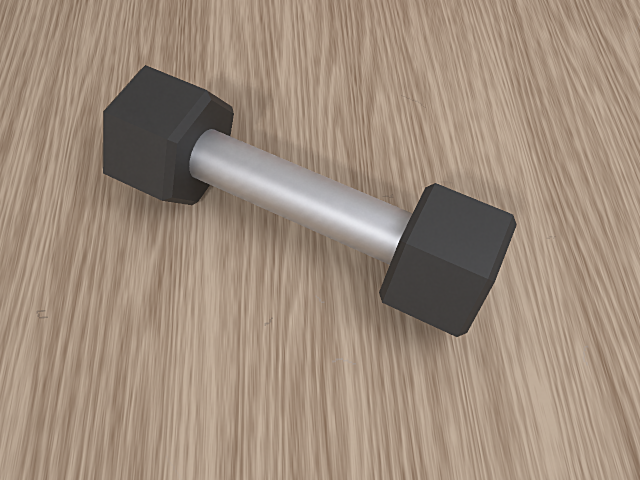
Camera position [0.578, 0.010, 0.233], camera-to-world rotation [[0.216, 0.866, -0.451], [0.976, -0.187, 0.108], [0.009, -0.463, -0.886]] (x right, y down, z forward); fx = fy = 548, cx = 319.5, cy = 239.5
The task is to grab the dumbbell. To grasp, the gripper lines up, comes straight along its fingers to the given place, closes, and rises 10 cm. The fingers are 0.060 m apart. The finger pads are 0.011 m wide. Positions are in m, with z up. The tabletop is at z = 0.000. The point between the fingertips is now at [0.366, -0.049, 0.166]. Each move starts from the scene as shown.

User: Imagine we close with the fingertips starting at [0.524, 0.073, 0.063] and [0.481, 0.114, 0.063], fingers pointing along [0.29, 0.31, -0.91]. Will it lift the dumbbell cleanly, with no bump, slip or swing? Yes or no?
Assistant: No

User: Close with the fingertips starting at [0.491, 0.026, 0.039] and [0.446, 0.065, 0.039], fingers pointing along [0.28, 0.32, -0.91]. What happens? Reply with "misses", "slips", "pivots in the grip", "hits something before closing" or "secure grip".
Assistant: slips

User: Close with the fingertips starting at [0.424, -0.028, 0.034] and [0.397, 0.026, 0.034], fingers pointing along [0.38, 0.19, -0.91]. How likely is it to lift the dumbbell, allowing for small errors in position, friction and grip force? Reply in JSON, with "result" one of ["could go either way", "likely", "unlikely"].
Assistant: {"result": "unlikely"}

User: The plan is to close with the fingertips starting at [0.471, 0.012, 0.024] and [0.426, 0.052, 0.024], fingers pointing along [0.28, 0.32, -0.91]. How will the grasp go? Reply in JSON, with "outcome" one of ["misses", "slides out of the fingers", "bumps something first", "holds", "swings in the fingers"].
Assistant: {"outcome": "holds"}

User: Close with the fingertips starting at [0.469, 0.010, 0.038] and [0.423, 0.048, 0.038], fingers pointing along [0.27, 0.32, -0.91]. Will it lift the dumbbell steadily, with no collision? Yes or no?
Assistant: No

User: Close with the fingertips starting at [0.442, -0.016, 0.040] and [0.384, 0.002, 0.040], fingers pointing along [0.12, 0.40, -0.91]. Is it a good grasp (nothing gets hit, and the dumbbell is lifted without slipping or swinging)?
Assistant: No.

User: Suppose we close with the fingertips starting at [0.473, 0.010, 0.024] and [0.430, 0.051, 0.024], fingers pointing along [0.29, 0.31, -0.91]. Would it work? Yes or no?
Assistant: Yes
